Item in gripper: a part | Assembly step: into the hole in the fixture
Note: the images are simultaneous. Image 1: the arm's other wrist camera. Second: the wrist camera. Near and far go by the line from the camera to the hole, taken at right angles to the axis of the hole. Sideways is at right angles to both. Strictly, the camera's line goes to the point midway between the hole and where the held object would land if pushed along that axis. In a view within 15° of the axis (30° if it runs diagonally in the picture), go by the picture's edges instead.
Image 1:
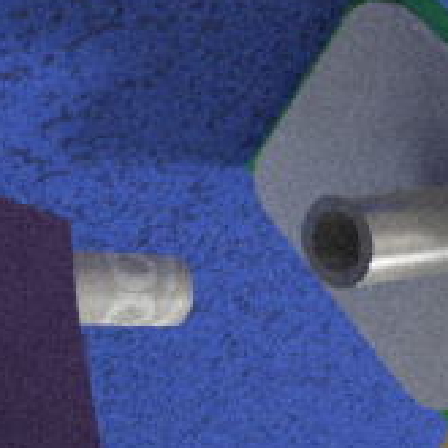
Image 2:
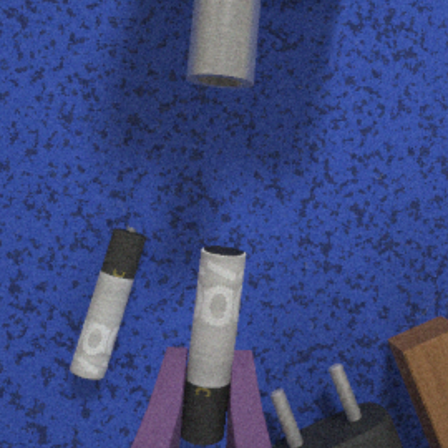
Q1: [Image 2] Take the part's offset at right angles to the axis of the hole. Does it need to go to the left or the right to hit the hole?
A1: left

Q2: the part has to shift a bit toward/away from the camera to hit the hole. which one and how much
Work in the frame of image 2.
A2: away, 2 mm

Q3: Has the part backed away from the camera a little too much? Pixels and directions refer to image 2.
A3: No

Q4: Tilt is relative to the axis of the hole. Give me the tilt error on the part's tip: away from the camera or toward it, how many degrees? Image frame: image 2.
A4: Toward the camera, 8°

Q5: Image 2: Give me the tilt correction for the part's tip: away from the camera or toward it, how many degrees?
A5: Away from the camera, 8°

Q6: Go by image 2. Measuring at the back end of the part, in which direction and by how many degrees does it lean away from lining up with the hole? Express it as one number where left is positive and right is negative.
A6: +2°

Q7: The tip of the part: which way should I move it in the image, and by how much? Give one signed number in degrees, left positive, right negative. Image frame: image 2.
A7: 2°

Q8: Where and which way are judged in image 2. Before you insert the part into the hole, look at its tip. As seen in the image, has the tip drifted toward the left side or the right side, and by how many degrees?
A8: The right side, 2 degrees
